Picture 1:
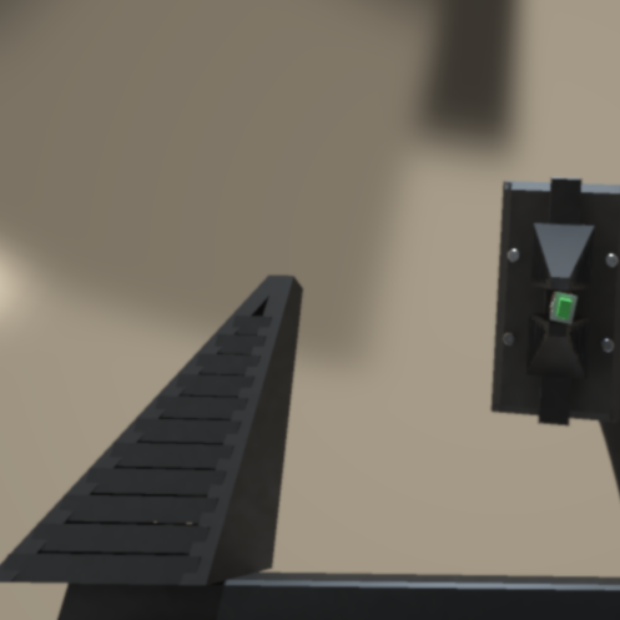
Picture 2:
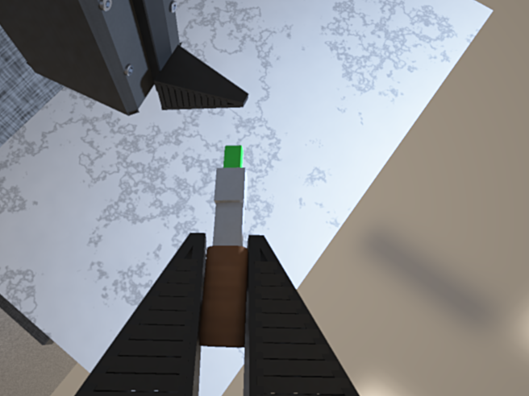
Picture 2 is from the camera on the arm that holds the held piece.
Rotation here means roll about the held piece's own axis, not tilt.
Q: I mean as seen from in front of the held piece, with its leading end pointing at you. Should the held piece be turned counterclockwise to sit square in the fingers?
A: yes

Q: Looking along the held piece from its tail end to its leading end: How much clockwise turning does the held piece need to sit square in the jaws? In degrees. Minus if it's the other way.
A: +9

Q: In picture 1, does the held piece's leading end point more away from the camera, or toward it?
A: toward

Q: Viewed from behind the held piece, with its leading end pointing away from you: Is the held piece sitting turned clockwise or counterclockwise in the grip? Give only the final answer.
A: counterclockwise
